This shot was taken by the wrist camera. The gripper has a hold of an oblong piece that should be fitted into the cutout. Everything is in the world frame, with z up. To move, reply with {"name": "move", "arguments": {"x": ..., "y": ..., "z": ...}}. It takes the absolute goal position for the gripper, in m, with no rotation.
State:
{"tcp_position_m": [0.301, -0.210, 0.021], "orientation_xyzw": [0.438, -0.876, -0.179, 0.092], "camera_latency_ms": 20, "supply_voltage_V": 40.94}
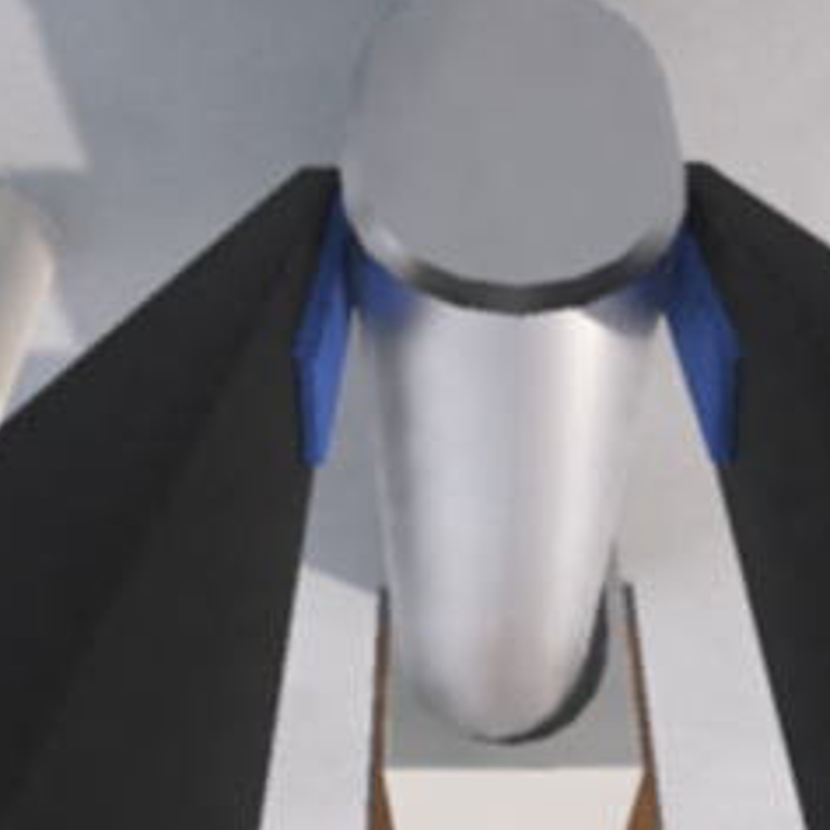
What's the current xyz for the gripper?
[0.301, -0.210, 0.021]
